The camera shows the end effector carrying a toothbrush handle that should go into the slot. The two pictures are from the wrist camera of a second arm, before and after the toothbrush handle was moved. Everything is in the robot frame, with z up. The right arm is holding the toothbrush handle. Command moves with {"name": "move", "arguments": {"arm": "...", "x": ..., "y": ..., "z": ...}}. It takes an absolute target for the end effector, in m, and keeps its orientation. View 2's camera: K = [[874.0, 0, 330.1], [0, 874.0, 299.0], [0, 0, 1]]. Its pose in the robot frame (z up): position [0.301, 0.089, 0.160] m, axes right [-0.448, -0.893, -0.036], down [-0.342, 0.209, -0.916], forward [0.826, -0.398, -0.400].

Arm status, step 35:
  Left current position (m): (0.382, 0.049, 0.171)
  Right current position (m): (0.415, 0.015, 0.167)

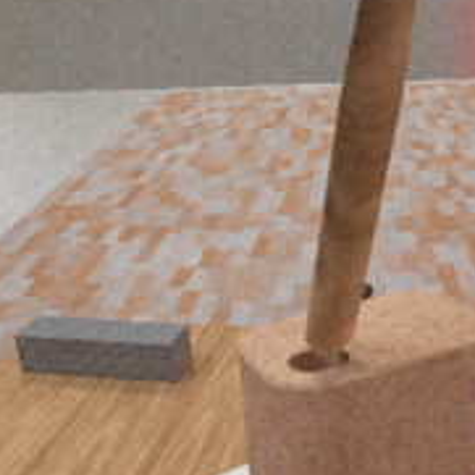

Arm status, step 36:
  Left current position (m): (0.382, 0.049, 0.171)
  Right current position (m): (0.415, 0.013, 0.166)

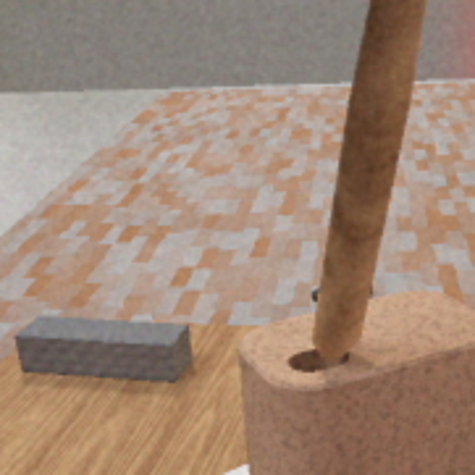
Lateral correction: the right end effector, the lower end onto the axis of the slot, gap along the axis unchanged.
{"name": "move", "arguments": {"arm": "right", "x": 0.415, "y": 0.017, "z": 0.166}}
